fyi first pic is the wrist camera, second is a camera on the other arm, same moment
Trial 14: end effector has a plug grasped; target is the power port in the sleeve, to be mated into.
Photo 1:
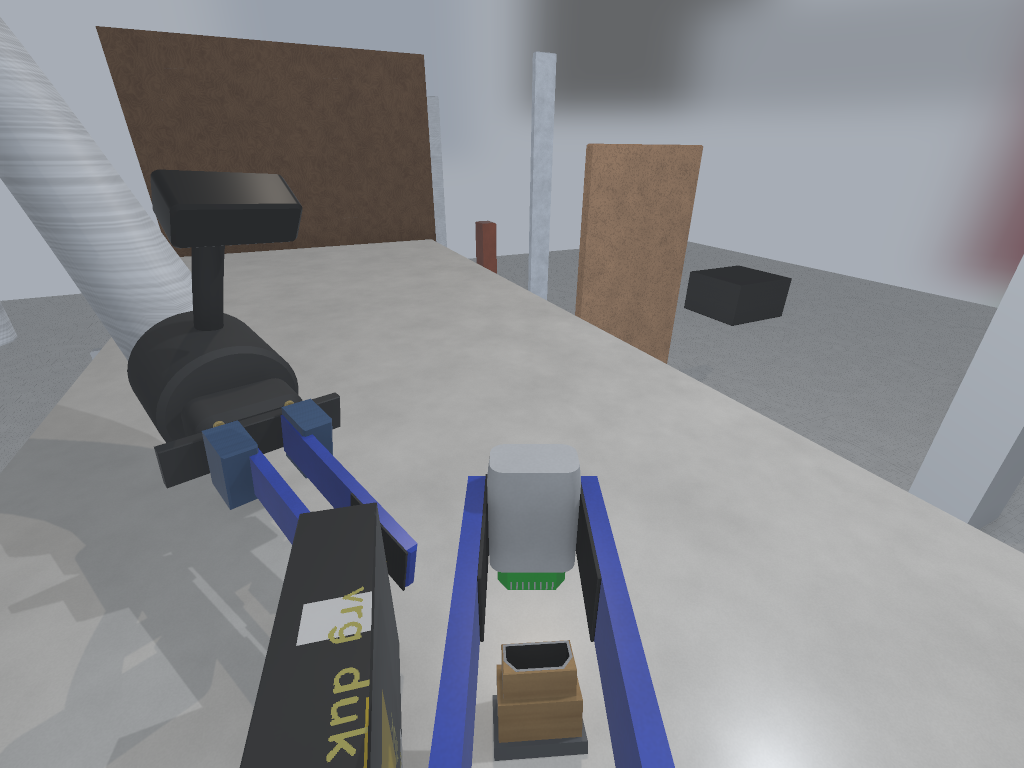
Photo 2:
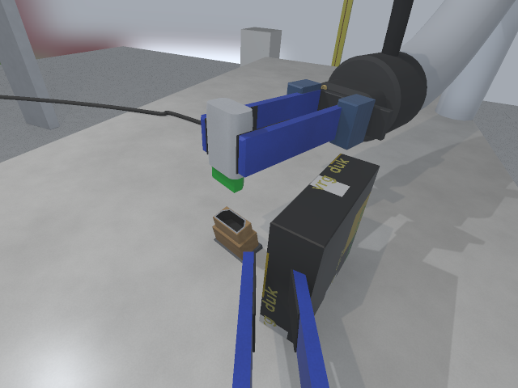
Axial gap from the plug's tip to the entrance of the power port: 35.8 mm
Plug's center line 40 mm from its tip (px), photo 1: (533, 483)
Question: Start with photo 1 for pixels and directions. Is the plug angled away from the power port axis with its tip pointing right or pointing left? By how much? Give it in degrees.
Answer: Left, 1°
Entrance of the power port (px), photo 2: (231, 219)
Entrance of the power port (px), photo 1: (537, 655)
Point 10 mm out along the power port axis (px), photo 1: (537, 632)
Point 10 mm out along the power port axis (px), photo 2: (229, 210)
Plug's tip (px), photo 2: (229, 182)
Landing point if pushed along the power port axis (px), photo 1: (531, 664)
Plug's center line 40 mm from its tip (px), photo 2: (229, 122)
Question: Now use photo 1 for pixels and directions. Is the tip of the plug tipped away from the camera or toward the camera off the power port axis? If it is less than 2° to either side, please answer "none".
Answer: Away
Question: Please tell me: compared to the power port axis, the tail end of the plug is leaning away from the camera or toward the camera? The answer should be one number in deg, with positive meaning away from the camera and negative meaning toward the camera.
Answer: -12
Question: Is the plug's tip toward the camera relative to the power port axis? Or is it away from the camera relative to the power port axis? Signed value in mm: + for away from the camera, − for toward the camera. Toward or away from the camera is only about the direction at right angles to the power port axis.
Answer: -3.9
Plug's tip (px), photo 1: (531, 577)
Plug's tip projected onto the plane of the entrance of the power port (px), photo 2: (237, 218)
